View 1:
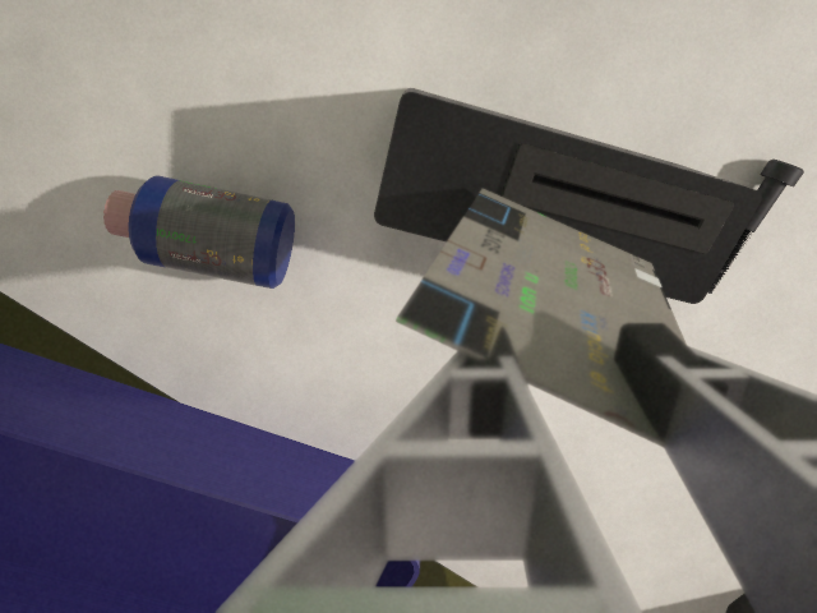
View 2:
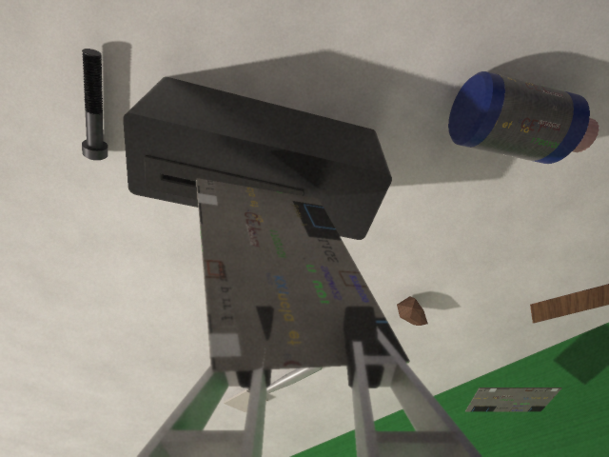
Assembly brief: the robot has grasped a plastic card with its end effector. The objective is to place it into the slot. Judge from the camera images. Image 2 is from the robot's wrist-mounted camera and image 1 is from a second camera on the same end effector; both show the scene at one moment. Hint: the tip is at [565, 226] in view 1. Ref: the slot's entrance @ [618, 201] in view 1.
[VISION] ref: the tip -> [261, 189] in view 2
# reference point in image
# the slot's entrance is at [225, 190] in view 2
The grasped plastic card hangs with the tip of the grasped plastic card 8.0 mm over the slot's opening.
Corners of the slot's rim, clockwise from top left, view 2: [162, 174], [285, 201], [284, 205], [162, 179]
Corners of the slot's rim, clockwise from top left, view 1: [535, 175], [701, 220], [697, 227], [532, 182]
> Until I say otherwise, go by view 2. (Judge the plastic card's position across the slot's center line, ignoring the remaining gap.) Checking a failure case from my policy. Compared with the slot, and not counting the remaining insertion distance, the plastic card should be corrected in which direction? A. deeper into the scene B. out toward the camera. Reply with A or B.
A
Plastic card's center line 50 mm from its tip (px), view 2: [288, 268]
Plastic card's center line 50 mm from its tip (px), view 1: [565, 296]
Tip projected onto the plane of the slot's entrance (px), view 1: [557, 219]
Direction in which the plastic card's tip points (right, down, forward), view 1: [0.27, -0.45, 0.85]
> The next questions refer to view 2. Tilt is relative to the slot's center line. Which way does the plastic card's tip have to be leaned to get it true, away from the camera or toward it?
Toward
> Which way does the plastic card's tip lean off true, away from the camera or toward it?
Away
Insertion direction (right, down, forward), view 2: [0.00, -0.64, 0.77]
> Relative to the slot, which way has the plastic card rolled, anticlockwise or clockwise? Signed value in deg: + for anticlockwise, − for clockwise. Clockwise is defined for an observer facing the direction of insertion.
-6
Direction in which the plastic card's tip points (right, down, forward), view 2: [-0.27, -0.60, 0.75]
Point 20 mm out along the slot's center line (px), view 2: [216, 216]
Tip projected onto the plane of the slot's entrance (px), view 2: [263, 180]
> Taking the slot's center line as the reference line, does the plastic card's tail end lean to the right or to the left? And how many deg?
Right, 15°
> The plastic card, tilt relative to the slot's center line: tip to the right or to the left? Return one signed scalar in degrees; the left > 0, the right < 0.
+15
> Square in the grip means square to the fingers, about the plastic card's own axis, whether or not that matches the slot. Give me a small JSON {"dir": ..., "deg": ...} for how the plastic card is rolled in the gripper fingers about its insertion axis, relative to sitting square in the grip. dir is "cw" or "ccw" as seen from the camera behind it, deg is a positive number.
{"dir": "cw", "deg": 20}
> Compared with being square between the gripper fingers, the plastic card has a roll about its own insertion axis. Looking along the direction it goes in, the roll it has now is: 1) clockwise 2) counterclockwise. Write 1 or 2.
1
